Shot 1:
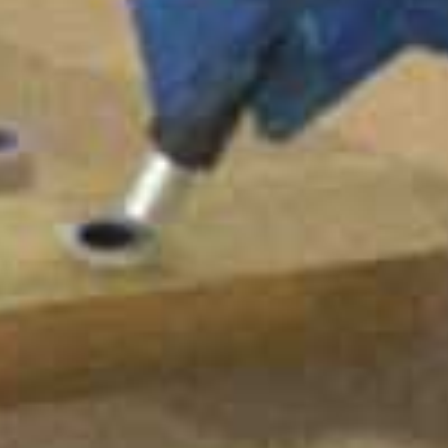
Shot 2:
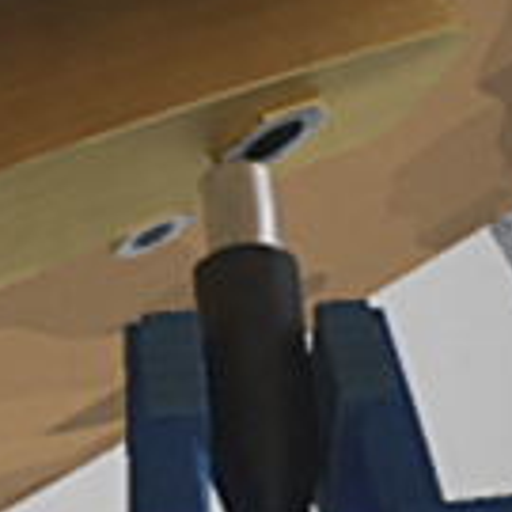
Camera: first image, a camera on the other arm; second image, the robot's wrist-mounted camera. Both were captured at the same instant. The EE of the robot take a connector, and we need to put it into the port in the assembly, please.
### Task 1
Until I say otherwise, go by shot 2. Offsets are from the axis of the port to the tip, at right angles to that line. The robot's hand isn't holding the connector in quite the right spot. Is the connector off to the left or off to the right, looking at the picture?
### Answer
It's off to the left.
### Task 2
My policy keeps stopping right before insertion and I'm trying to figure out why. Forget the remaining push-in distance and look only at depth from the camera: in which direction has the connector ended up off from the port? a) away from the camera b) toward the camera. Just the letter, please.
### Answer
b
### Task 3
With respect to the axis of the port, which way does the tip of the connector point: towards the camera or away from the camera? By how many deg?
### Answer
away, 15°
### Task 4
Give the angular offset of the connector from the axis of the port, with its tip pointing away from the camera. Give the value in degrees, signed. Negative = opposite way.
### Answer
+15
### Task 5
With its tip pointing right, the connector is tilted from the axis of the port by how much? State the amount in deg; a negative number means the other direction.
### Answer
+21
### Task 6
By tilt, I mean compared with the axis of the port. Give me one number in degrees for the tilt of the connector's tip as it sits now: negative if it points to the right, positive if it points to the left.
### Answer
-21°
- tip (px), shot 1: (143, 220)
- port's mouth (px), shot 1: (105, 235)
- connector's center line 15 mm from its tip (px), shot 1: (183, 143)
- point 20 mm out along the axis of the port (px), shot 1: (107, 126)
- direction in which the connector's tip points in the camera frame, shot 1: [-0.43, 0.71, 0.56]
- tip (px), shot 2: (233, 170)
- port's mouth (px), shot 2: (272, 141)
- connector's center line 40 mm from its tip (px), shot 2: (265, 476)
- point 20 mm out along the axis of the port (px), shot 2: (350, 269)
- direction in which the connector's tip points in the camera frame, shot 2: [-0.05, -0.95, 0.30]
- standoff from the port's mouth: 0.002 m
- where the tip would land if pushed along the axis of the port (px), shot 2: (228, 160)
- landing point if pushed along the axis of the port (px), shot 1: (142, 228)
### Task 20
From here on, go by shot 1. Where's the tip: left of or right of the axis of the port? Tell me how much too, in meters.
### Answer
right, 0.006 m
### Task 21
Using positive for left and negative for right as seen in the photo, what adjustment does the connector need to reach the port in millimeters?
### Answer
+6 mm
